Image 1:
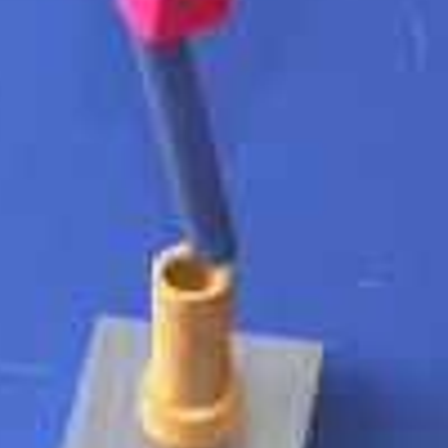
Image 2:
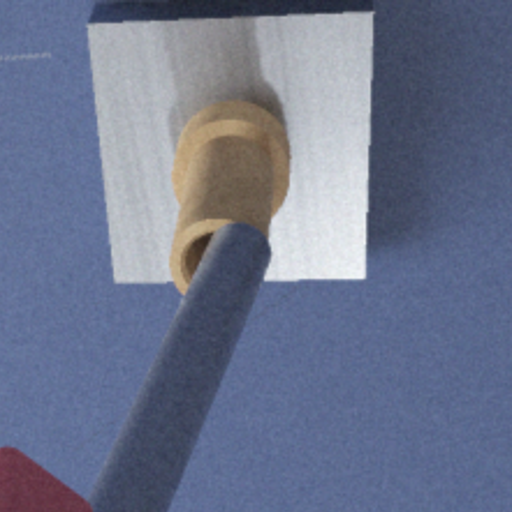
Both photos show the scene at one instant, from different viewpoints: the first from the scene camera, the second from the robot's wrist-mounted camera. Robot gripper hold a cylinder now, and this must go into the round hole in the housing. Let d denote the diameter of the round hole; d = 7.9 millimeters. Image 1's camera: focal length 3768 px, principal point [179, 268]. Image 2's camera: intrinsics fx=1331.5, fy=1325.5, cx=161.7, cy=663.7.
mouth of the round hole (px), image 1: [191, 271]
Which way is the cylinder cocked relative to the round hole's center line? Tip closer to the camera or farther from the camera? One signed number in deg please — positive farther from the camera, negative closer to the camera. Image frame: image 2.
-4.7
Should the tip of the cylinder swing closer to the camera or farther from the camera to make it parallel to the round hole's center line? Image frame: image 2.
farther
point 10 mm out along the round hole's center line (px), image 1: [191, 223]
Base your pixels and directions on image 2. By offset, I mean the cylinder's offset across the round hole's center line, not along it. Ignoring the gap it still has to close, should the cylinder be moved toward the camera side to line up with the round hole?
No
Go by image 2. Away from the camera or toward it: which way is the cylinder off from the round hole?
toward
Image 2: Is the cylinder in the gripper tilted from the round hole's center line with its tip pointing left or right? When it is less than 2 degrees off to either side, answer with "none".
right
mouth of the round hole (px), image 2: [217, 264]
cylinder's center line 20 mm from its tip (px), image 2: [198, 346]
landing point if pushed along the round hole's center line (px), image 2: [241, 242]
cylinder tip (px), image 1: [214, 250]
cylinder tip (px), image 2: [240, 251]
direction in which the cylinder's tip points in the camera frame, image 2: [0.27, -0.72, 0.64]
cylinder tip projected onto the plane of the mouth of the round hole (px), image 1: [214, 261]
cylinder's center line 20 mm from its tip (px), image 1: [190, 156]
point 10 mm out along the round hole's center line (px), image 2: [211, 306]
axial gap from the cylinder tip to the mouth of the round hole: 2.2 mm
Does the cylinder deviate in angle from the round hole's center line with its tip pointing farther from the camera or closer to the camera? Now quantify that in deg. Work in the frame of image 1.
1.4 degrees farther
